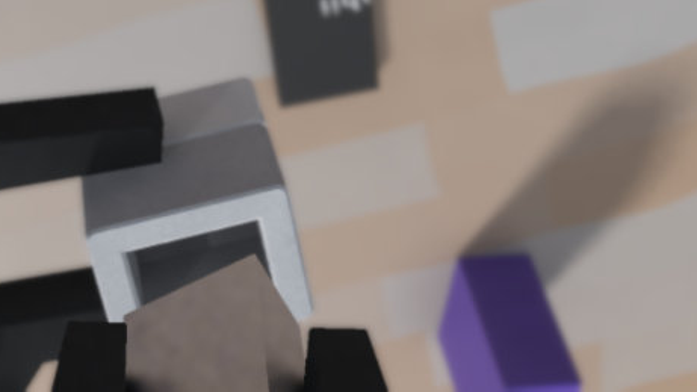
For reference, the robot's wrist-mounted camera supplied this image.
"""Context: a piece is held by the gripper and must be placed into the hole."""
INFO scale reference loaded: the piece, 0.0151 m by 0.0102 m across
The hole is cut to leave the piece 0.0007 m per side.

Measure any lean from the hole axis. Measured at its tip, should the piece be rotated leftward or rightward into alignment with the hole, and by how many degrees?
Leftward, 5°
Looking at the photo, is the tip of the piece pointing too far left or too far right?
It's pointing too far right.
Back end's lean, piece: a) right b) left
b
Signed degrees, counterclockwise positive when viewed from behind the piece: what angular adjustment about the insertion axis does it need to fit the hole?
-16
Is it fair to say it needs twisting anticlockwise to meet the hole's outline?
No
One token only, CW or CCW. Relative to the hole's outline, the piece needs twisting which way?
CW
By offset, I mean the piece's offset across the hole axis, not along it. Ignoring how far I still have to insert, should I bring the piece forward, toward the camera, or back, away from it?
I should bring it back.
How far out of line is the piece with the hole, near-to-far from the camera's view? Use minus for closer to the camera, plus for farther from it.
-13 mm
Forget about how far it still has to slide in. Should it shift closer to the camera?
No
